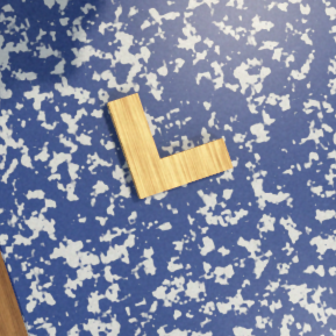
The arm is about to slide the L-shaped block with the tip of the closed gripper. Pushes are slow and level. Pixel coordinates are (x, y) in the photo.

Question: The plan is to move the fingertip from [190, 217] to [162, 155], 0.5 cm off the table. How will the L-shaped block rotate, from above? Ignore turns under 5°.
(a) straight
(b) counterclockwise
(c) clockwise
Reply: a

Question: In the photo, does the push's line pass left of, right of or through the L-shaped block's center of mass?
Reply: Through it

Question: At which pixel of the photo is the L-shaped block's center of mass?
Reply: [160, 152]

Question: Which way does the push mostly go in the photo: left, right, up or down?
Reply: up
